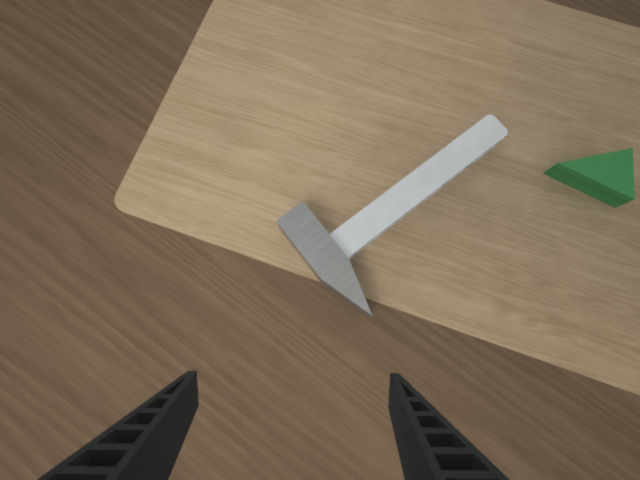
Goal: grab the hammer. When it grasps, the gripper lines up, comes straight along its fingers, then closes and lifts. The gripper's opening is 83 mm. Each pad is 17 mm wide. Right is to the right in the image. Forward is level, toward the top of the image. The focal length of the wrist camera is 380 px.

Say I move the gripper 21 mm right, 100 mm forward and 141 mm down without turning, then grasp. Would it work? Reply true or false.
false

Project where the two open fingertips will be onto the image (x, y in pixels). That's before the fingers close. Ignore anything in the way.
(281, 238) and (378, 239)

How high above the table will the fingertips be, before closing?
27 mm

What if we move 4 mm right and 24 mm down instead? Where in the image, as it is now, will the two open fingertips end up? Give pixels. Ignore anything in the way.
(221, 380) and (388, 382)

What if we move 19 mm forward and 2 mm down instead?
(202, 342) and (386, 344)

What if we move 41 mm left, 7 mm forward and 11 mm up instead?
(91, 373) and (294, 376)

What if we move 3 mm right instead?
(203, 388) and (395, 390)
